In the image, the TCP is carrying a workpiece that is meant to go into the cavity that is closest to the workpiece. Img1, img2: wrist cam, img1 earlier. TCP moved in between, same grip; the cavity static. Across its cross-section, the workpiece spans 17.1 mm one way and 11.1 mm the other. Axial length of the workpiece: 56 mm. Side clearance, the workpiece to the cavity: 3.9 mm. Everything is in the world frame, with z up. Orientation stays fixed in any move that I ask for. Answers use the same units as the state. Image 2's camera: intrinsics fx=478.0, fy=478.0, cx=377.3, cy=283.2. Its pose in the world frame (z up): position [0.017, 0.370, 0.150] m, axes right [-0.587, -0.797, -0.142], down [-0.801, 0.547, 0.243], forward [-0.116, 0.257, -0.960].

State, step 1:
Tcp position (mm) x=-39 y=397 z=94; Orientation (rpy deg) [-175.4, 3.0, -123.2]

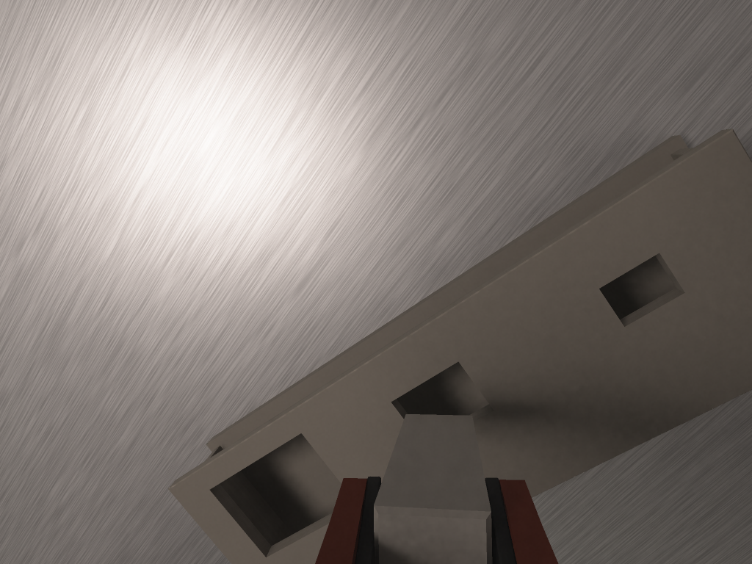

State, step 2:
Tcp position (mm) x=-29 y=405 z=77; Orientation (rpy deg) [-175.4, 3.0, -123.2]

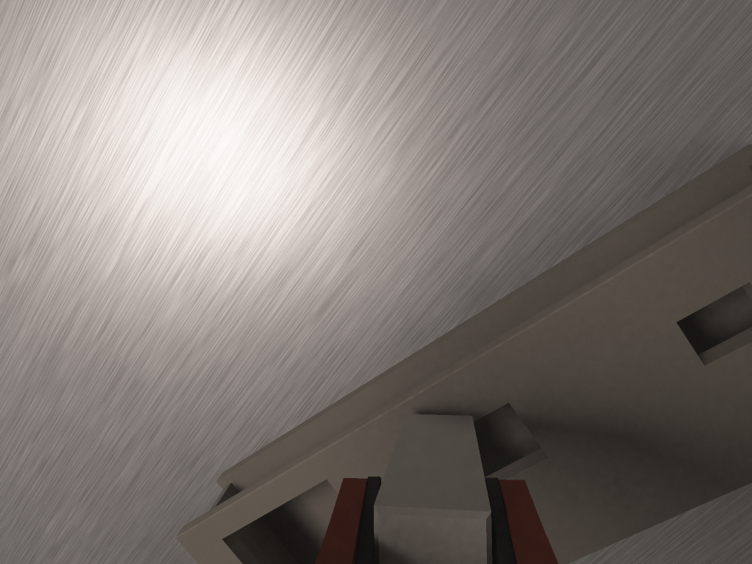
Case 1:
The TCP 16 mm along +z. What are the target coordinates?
x=-29 y=405 z=93
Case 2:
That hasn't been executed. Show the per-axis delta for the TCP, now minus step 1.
x=10 y=8 z=-17
